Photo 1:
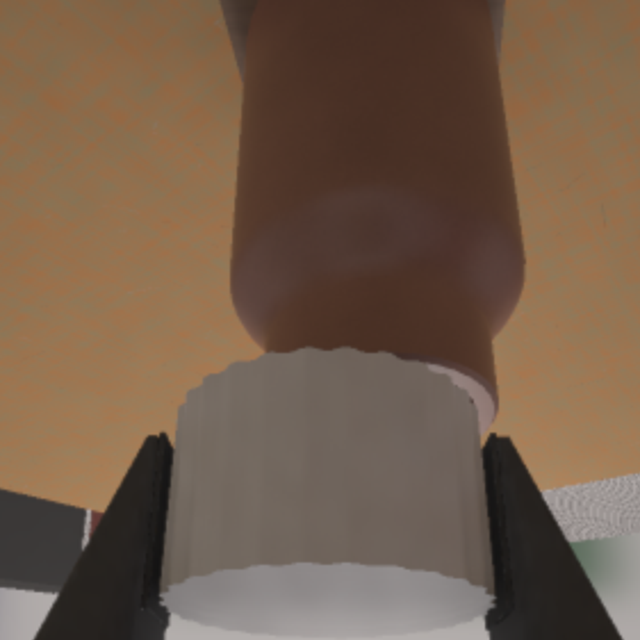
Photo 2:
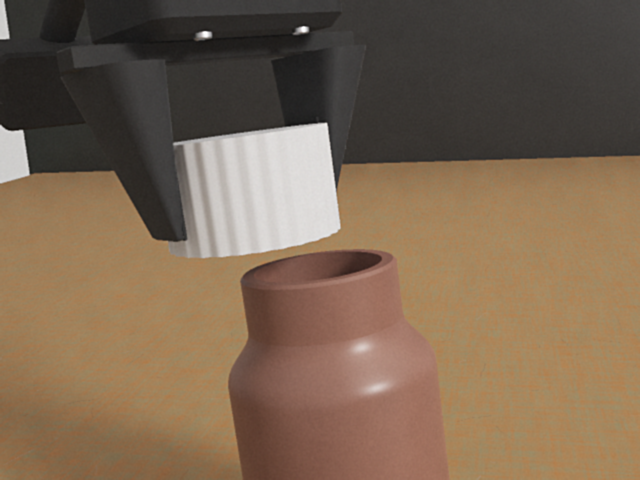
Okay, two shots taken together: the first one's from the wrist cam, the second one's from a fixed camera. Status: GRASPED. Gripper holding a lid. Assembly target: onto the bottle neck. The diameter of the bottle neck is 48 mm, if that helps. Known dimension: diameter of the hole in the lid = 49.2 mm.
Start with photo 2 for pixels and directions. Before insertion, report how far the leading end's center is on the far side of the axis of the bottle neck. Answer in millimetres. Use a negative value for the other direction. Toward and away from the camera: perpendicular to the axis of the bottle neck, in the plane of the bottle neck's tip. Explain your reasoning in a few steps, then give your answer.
Photo 2: leading end at [255, 238], bottle neck at [317, 265]
Photo 1: leading end at [326, 431], bottle neck at [378, 422]
Let g be the gap along the axis, d the offset away from photo 2's camera, and s the offset to the right in photo 2
s ≈ -17.8 mm
In photo 2 it looks 11.1 mm out along the axis: 0.98 g + 0.2 d + 0.01 s = 11.1
In photo 1 it looks -9.3 mm across the axis (right is positive): 0.66 d + 0.75 s = -9.3
Solving: g = 10.3 mm, d = 6.1 mm
Answer: +6.1

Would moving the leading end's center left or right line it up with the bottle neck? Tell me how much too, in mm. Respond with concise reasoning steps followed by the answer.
Leading end at [255, 238], bottle neck at [317, 265]
Gap along the axis ≈ 10.2 mm
Pushed straight on, it lands at [260, 270]
Its miss has a component of 57.8 px left
Scale that way ≈ 3.25 px/mm
Offset = 57.8 / 3.25 = 17.8 mm
Answer: Right, 17.8 mm
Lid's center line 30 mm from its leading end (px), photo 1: [326, 597]
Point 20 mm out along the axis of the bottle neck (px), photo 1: [381, 513]
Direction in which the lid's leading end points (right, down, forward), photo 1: [0.01, -0.92, 0.39]
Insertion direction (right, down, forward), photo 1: [0.01, -0.92, 0.39]
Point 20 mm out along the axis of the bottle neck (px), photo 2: [309, 201]
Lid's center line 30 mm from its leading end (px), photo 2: [241, 141]
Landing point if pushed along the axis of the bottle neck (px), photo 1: [327, 382]
